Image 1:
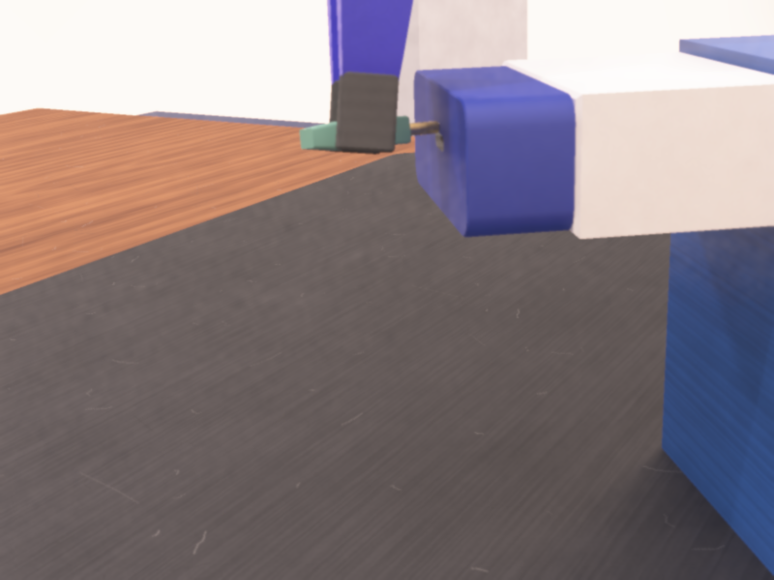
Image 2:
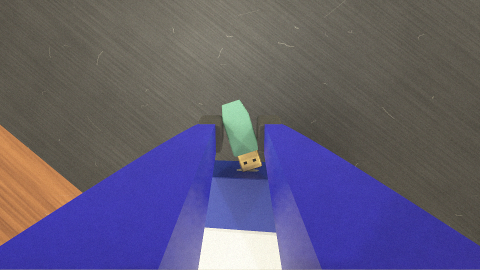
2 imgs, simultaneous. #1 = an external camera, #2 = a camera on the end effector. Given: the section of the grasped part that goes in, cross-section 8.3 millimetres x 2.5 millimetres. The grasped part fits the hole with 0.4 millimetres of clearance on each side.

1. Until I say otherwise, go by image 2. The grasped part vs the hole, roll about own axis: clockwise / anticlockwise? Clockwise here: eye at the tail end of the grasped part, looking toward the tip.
Anticlockwise
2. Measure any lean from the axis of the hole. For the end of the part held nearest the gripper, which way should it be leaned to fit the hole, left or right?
right
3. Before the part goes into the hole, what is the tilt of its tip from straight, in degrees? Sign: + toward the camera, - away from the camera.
+2°
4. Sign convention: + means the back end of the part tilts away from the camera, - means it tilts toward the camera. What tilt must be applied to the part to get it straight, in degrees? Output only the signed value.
-2
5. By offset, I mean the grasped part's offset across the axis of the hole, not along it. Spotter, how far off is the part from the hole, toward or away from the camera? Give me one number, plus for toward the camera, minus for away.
+2.8 mm
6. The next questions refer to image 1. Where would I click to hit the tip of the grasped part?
[430, 127]
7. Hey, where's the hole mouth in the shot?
[439, 141]
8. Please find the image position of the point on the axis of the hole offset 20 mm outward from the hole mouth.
[341, 146]
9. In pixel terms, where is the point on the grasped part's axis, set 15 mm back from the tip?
[363, 133]
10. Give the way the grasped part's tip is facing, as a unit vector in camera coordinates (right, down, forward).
[0.90, -0.14, 0.41]
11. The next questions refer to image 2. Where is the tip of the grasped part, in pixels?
[252, 168]
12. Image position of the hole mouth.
[247, 170]
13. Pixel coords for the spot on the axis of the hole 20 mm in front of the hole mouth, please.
[247, 120]
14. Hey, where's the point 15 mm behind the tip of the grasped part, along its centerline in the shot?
[240, 132]
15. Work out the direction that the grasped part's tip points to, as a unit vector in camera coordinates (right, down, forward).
[0.31, 0.94, 0.13]
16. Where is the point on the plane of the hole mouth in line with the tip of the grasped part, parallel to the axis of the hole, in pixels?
[252, 172]
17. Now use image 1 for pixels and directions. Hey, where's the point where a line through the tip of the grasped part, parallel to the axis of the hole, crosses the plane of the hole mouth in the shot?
[437, 127]
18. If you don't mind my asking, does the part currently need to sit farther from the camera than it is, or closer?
closer
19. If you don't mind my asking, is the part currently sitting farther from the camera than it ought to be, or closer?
farther
